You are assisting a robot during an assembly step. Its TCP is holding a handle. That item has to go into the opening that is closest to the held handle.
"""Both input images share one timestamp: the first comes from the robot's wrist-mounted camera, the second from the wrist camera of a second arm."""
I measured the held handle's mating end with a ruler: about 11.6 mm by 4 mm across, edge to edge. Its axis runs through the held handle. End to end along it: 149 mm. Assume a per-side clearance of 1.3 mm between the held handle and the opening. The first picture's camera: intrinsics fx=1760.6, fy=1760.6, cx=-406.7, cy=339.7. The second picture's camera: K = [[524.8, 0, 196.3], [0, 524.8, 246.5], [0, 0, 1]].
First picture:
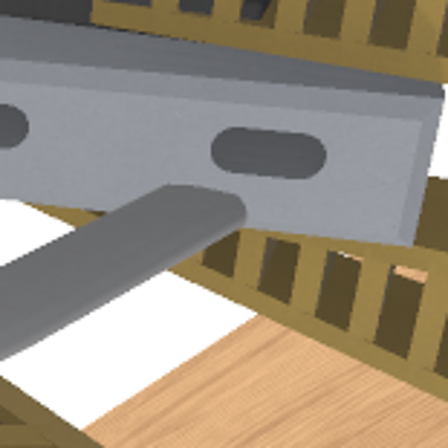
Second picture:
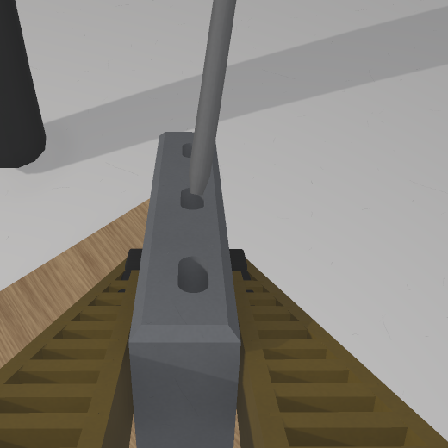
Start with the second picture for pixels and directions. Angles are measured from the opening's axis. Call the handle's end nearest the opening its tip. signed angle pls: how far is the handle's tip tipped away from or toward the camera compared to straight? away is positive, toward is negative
-22°

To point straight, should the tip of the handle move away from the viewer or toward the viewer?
away

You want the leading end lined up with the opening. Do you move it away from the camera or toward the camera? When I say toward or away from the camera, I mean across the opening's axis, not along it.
Toward

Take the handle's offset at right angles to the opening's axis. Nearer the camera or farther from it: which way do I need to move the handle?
Nearer the camera.

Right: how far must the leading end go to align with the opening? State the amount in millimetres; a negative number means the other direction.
-0.5

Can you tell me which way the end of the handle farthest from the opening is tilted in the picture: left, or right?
Right

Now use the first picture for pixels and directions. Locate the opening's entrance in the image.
[267, 153]

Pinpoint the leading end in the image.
[215, 199]

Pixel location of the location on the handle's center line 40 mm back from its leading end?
[55, 284]

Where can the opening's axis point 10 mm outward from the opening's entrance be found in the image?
[264, 186]

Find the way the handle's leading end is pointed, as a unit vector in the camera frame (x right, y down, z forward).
[0.67, -0.28, 0.69]

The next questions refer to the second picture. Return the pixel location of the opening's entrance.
[193, 273]

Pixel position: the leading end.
[196, 193]

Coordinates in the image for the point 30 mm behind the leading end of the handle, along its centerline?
[217, 44]

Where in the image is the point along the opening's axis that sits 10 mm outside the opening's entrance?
[193, 233]

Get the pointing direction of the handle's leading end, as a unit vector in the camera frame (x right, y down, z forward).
[-0.15, 0.98, 0.15]

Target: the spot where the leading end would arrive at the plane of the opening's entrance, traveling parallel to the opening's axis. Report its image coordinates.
[195, 259]

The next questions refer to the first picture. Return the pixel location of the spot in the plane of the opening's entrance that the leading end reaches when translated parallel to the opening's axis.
[222, 144]

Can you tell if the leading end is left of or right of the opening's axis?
Left

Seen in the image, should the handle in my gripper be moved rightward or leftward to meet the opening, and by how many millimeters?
Rightward, 5.6 mm
